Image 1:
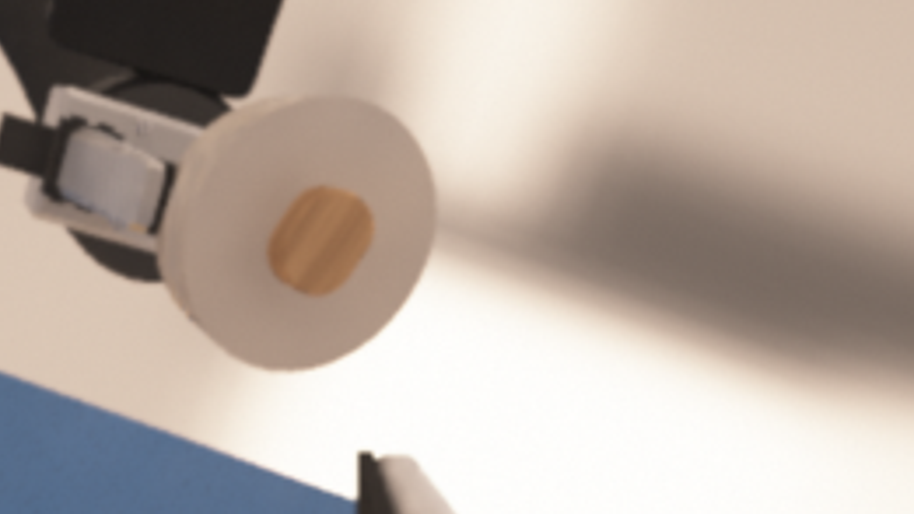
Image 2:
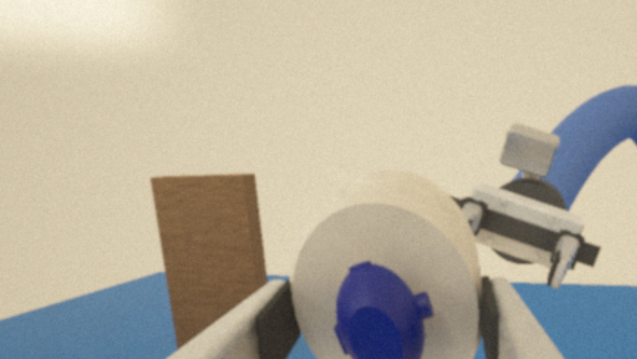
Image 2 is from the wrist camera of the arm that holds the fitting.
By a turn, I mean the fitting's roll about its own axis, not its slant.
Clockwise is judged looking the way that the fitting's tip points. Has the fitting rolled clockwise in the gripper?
No
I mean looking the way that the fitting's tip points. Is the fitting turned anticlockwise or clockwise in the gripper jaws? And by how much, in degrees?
Anticlockwise, 18°
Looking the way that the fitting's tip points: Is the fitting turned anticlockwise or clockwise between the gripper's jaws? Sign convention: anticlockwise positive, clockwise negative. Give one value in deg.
18
